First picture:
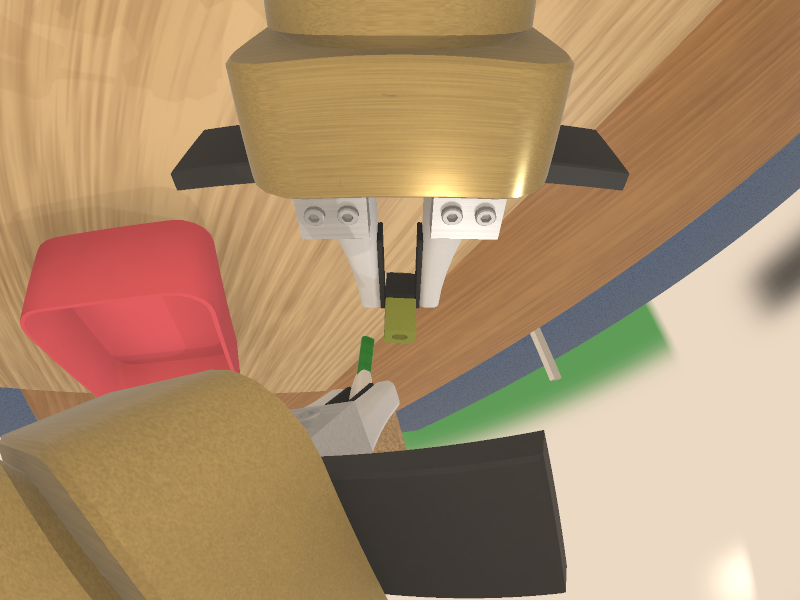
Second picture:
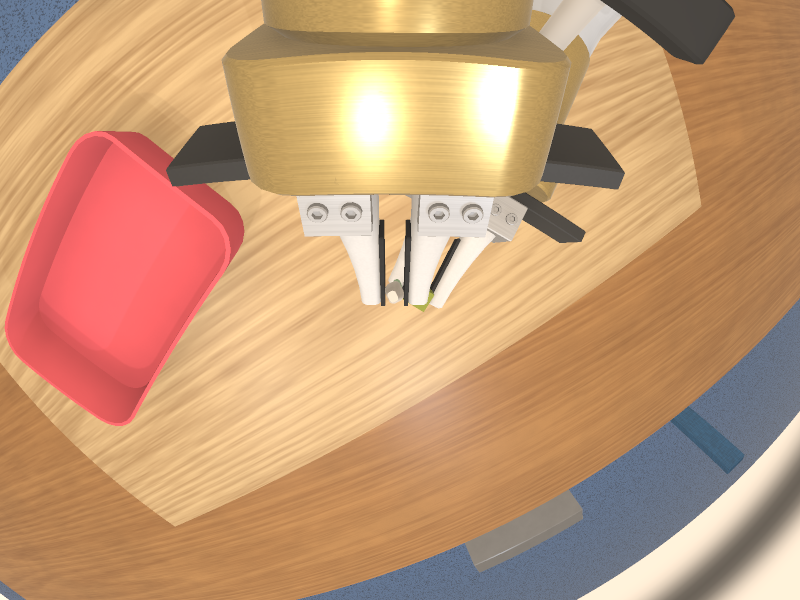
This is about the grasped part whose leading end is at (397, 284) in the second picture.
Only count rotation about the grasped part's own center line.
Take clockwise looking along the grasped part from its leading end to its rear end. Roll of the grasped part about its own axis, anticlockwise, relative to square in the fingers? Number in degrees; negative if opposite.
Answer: -25.6
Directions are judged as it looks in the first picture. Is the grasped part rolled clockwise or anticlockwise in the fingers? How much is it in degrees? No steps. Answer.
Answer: anticlockwise, 25.6°
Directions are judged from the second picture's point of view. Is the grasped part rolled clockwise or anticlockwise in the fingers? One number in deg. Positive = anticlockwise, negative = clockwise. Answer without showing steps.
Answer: 25.6
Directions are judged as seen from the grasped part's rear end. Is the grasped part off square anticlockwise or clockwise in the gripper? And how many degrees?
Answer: anticlockwise, 25.6°
